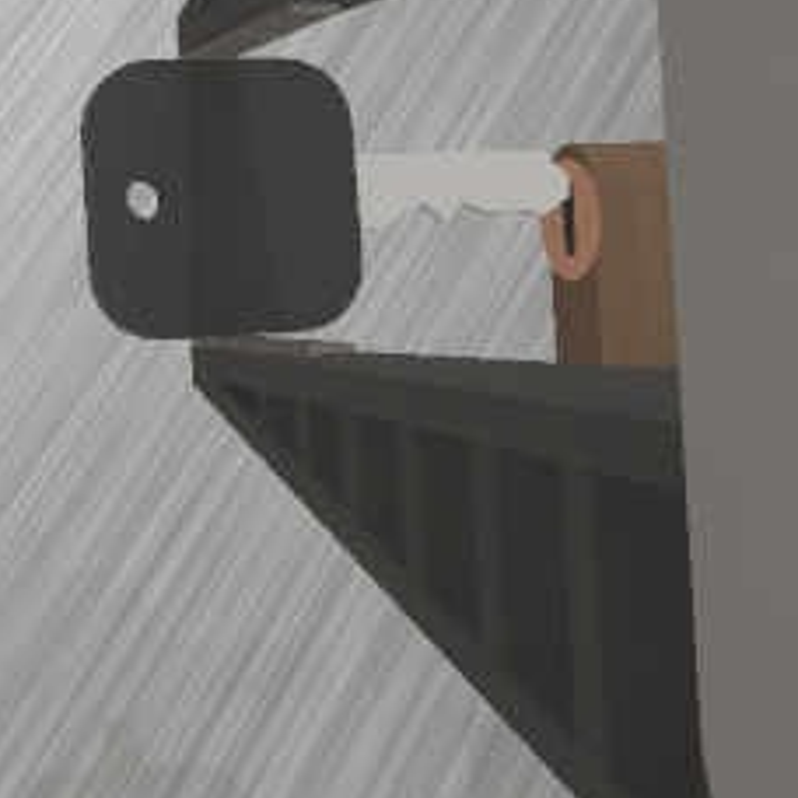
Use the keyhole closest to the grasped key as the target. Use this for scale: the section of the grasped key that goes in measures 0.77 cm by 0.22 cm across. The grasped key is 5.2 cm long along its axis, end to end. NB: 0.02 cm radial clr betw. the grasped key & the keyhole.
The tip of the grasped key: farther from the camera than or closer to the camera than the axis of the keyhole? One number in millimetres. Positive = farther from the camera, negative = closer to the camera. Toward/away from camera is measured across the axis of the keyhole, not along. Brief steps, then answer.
Tip at x=563, y=186, keyhole at x=569, y=219
Gap along the axis ≈ 5.7 mm
Pushed straight in, it lands at x=611, y=185
Its miss has a component of 43.8 px closer to the camera
Scale that way ≈ 4.6 px/mm
Offset = 43.8 / 4.6 = 9.5 mm
Answer: -9.5
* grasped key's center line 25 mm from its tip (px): x=343, y=193
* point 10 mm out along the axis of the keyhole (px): x=487, y=222
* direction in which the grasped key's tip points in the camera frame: [0.96, -0.03, 0.28]
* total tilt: 0°
